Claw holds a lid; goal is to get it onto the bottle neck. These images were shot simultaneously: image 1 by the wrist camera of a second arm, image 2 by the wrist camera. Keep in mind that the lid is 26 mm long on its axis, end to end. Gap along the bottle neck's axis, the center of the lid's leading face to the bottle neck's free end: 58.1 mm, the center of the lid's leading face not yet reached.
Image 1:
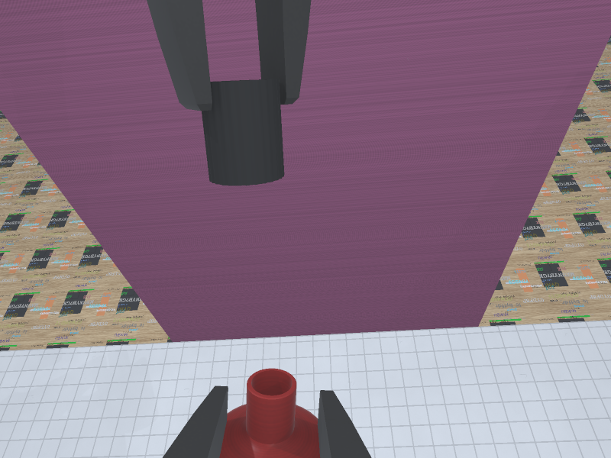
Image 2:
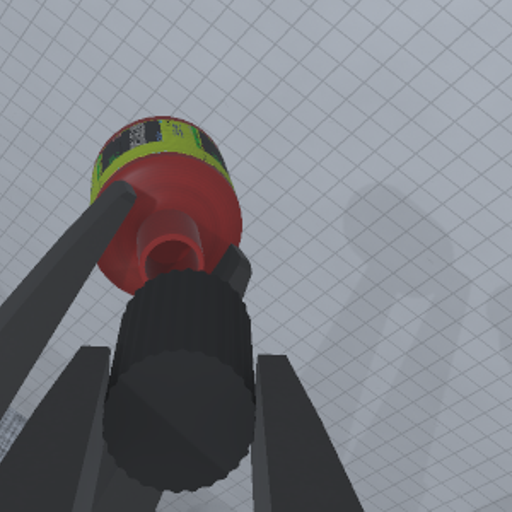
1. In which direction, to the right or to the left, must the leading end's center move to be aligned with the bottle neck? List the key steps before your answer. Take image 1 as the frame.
Leading end at [247, 176], bottle neck at [271, 382]
Gap along the axis ≈ 58.1 mm
Pushed straight on, it lands at [243, 358]
Its miss has a component of 28.9 px to the left
Scale that way ≈ 3.3 px/mm
Offset = 28.9 / 3.3 = 8.8 mm
Answer: right
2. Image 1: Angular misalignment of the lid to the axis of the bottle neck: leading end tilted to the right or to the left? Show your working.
Leading end at [247, 176]
20 mm back along its center line: [241, 103]
If it were straight, that would be at [248, 102]
The difference has a component of 7.5 px to the left
At about 3.79 px/mm, that's 7.5 / 3.79 = 2.0 mm
Its tail end leans asin(2.0 / 20) = 6° that way, so its leading end points to the right
Answer: right
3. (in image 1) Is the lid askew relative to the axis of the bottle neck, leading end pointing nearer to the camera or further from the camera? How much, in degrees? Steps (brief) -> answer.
If it were straight, the lid would be seen about 80° from end-on
It's seen about 78° from end-on
Its tail end leans 80 - 78 = 2° nearer to the camera, so its leading end points further from the camera
Answer: 2° further
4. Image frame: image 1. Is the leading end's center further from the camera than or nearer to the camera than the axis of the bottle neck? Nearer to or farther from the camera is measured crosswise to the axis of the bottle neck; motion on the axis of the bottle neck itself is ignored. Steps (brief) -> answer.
Image 1: leading end at [247, 176], bottle neck at [271, 382]
Image 2: leading end at [186, 330], bottle neck at [171, 265]
Let g be the gap along the axis, d the offset away from image 1's camera, and s the offset to the right in image 1
s ≈ -8.8 mm
In image 1 it looks 54.2 mm out along the axis: 0.81 g + 0.58 d + 0.02 s = 54.2
In image 2 it looks 10.3 mm out along the axis: 0.41 g - 0.72 d + 0.56 s = 10.3
Solving: g = 58.4 mm, d = 12.1 mm
Answer: further
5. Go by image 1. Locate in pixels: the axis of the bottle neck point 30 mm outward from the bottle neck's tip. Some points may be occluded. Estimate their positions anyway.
[275, 288]
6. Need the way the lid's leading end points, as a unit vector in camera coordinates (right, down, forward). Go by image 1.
[0.04, 0.94, 0.33]
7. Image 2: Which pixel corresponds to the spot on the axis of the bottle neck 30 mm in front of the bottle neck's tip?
[181, 332]
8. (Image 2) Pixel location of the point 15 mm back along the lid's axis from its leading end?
[182, 379]
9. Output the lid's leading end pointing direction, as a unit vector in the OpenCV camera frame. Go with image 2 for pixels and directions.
[-0.05, -0.15, 0.99]
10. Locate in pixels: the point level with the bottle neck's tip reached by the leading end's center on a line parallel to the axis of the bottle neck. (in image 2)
[166, 200]
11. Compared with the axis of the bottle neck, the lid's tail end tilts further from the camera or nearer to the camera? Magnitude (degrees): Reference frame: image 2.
1° nearer
